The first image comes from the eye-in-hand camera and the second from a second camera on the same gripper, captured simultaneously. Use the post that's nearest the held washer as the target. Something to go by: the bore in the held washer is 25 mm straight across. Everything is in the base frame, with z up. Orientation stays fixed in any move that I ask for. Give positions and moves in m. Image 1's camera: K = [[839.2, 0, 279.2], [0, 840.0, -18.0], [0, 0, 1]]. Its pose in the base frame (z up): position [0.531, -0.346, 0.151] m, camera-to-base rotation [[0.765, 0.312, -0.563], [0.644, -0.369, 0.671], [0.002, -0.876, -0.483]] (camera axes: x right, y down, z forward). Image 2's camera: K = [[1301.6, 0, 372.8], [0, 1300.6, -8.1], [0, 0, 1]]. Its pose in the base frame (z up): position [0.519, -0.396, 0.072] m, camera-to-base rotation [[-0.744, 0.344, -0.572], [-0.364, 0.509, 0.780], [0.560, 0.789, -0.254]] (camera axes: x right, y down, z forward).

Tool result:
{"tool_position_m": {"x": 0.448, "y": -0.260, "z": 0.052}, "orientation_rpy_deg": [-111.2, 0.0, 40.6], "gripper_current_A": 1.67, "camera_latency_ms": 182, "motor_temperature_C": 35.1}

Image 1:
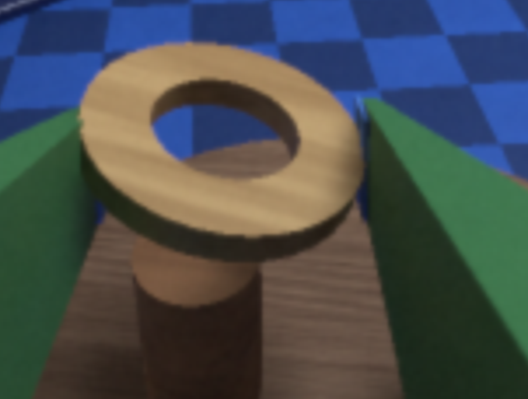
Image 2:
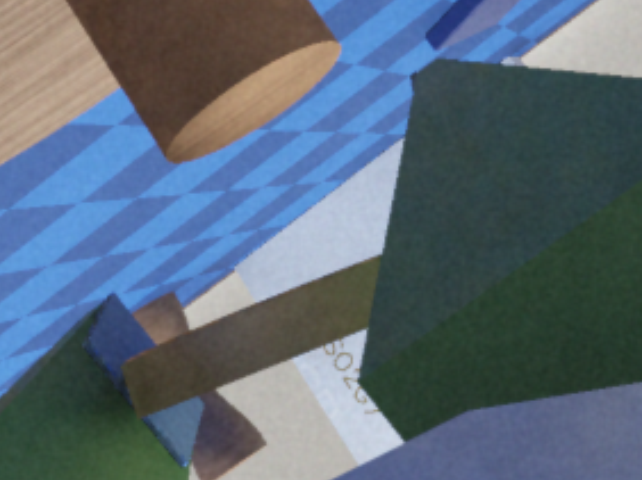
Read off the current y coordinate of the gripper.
-0.260
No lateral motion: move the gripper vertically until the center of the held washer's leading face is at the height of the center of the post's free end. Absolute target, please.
{"x": 0.448, "y": -0.260, "z": 0.031}
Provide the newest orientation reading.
[-111.2, 0.0, 40.6]
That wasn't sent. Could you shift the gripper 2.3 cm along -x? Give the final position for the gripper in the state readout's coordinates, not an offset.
{"x": 0.425, "y": -0.260, "z": 0.052}
